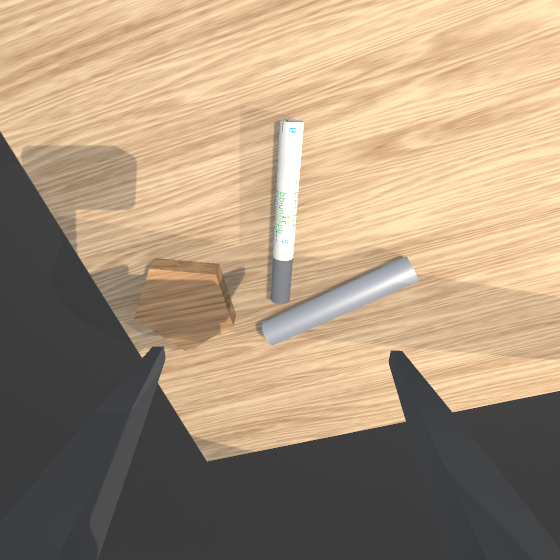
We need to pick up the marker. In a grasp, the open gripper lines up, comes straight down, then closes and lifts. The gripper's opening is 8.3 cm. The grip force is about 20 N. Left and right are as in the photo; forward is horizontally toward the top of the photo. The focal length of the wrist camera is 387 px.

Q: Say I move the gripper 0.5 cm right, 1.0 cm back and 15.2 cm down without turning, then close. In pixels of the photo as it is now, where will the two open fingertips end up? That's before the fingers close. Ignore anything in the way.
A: (229, 225) and (343, 227)

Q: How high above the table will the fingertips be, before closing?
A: 2.0 cm

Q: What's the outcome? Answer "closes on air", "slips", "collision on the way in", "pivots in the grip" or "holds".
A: closes on air
